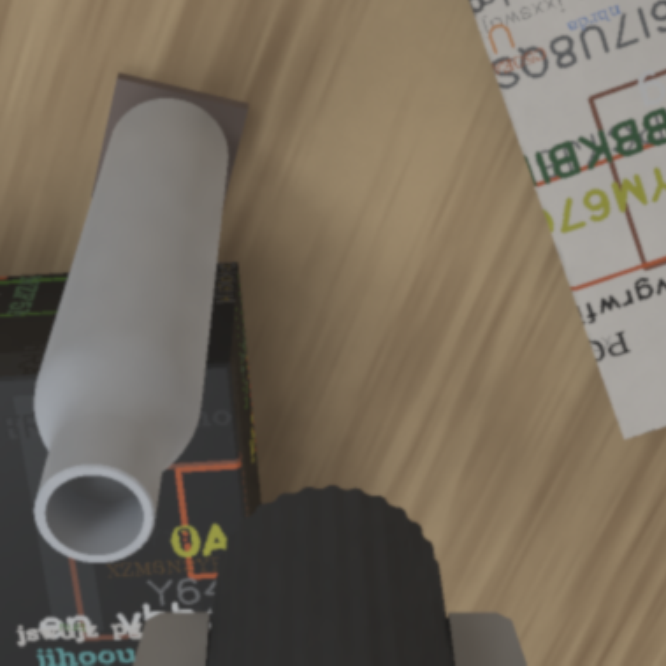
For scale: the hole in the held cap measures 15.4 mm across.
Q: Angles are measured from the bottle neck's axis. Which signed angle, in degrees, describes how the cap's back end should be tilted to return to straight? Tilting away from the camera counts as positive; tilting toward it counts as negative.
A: +4°
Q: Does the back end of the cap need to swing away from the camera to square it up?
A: Yes
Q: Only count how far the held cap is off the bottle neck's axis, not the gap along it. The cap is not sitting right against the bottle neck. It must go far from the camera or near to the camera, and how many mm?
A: Far from the camera, by 16.7 mm.
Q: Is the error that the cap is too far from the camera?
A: No
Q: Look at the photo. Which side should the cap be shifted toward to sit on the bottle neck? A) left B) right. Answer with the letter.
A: A
